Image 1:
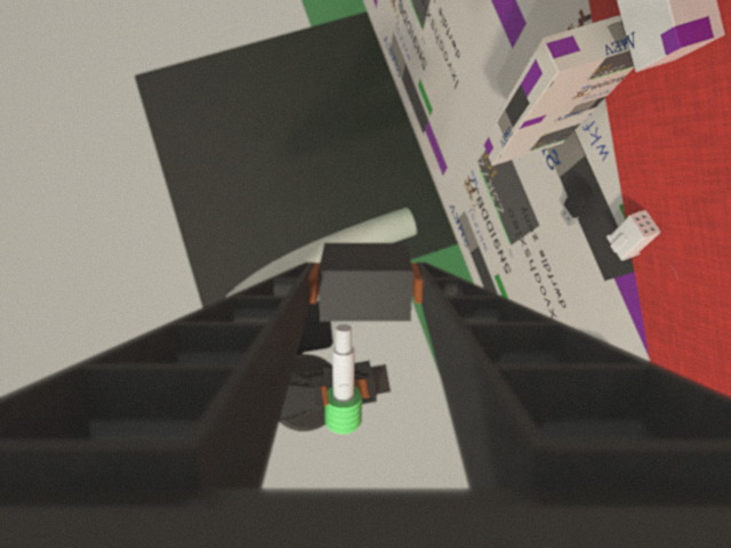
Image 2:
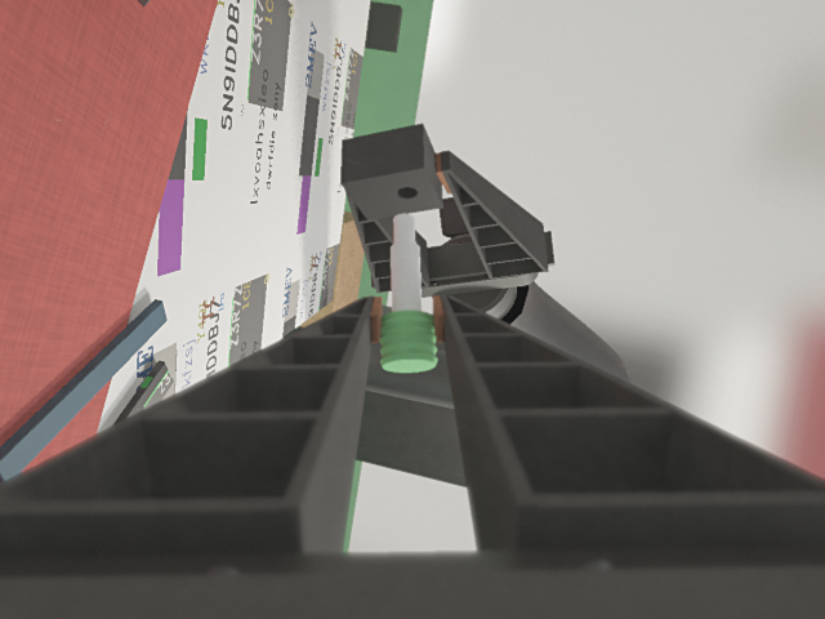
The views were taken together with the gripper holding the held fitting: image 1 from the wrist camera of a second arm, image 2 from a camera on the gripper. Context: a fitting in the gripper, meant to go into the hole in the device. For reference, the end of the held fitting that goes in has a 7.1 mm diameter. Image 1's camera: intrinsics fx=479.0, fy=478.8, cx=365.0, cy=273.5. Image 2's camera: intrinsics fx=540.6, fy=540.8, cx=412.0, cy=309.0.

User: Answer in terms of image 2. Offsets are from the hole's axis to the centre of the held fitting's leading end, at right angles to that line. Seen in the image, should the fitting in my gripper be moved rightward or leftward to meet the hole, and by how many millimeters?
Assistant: Rightward, 1.3 mm

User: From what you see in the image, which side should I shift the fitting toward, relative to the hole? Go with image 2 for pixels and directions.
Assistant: The right

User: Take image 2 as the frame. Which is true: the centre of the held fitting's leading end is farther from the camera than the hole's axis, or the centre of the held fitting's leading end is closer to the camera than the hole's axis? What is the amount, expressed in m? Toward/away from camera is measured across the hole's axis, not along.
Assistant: 0.0177 m closer

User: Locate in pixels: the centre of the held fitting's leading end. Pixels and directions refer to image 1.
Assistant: (343, 327)

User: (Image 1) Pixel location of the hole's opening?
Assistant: (351, 302)

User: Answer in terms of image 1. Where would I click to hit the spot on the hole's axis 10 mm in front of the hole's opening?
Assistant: (351, 325)

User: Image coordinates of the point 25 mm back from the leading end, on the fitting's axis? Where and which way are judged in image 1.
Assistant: (343, 376)

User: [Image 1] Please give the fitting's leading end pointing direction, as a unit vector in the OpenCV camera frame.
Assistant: [0.02, -0.92, -0.39]

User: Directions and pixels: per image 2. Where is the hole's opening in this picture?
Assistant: (407, 193)

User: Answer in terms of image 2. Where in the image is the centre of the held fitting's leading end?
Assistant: (403, 218)

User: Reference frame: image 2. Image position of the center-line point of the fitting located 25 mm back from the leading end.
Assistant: (406, 287)

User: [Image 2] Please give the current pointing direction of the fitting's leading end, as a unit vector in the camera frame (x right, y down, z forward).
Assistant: [-0.04, -0.94, 0.34]

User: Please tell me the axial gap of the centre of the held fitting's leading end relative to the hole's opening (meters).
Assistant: 0.0209

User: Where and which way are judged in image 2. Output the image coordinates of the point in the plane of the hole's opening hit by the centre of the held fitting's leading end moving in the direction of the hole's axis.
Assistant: (403, 165)

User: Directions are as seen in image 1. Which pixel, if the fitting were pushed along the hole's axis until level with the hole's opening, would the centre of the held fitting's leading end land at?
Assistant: (342, 283)

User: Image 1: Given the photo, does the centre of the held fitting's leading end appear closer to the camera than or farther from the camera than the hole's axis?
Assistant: Farther

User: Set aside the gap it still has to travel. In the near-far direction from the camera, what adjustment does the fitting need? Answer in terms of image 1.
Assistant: Move it nearer the camera.
